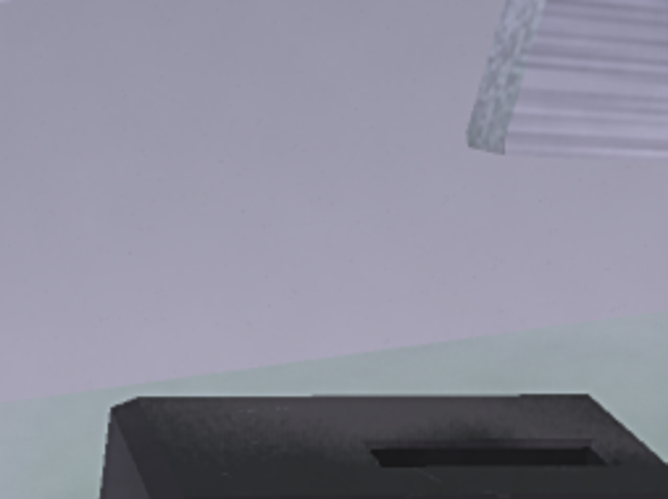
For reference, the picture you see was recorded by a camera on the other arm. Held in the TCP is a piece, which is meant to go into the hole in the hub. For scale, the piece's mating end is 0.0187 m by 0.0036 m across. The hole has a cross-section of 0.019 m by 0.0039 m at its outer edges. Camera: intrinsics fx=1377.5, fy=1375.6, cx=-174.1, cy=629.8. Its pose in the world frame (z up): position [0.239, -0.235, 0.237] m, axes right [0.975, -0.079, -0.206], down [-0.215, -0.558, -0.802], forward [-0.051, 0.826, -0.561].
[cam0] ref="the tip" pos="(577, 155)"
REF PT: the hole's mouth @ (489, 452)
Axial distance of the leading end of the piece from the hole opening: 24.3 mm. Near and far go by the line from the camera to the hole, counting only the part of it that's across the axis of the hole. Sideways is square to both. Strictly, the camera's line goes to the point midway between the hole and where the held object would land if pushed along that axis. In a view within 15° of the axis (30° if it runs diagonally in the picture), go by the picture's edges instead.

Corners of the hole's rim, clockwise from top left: (368, 442), (591, 441), (614, 462), (384, 464)
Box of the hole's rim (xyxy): [368, 441, 614, 464]
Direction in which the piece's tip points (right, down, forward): [-0.09, 0.89, 0.45]
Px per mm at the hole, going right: 13.1
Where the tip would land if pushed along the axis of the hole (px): (489, 452)
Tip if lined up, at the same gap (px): (578, 155)

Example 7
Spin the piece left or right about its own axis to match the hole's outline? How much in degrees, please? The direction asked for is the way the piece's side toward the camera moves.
20 deg left

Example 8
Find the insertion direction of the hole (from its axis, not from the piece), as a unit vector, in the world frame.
[-0.21, 0.00, -0.98]

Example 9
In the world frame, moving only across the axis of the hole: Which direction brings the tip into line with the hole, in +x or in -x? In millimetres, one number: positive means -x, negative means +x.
0.0

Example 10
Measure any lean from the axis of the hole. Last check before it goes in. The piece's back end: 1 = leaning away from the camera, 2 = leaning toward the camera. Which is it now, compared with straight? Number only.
1

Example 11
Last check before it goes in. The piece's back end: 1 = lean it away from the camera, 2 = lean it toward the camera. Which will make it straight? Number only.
2

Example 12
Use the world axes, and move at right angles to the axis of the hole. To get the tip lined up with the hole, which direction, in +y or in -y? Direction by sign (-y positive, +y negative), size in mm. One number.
0.0

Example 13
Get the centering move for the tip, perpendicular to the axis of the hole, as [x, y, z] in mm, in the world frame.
[0.0, 0.0, 0.0]
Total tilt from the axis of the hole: 9 deg
